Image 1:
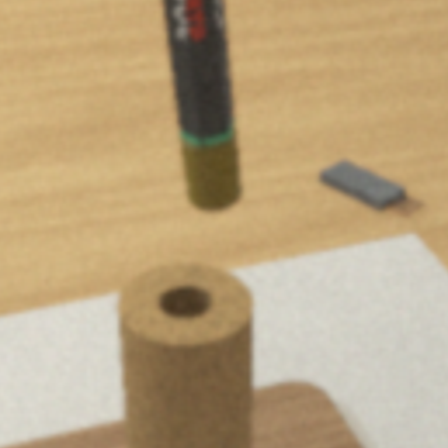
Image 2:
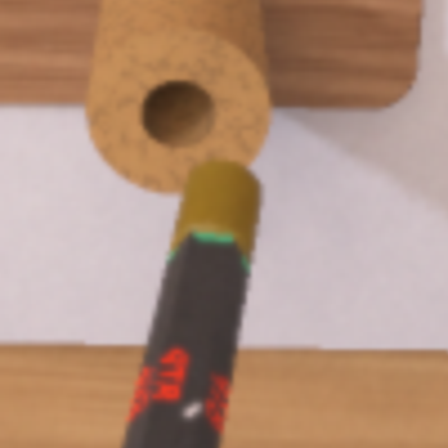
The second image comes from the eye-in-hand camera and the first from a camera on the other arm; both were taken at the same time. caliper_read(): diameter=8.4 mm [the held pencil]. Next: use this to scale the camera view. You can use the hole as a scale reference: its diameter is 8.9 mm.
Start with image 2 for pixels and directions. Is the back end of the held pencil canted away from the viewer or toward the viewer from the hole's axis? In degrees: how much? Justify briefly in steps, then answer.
Leading end at (224, 186)
30 mm back along its center line: (185, 376)
If it were straight, that would be at (228, 347)
The difference has a component of 32.4 px away from the viewer
At about 9.09 px/mm, that's 32.4 / 9.09 = 3.6 mm
Its back end leans asin(3.6 / 30) = 7° that way, so its leading end points toward the viewer
So: 7° away
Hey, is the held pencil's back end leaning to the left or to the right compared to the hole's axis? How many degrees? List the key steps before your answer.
Leading end at (224, 186)
30 mm back along its center line: (185, 376)
If it were straight, that would be at (228, 347)
The difference has a component of 41.9 px to the left
At about 11.1 px/mm, that's 41.9 / 11.1 = 3.8 mm
Its back end leans asin(3.8 / 30) = 7° that way, so its leading end points to the right
So: 7° left
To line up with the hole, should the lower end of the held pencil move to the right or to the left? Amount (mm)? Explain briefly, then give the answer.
Leading end at (224, 186), hole at (178, 114)
Gap along the axis ≈ 18.0 mm
Pushed straight in, it lands at (222, 113)
Its miss has a component of 44.1 px to the right
Scale that way ≈ 8.58 px/mm
Offset = 44.1 / 8.58 = 5.1 mm
So: 5.1 mm left
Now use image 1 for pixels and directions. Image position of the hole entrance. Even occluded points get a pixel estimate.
(185, 302)
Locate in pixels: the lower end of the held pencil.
(215, 198)
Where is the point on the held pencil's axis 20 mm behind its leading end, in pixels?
(203, 89)
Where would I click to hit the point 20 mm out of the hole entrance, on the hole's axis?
(182, 193)
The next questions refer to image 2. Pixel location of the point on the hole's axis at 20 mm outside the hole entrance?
(175, 197)
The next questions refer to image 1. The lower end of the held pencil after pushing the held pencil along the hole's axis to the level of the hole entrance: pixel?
(215, 294)
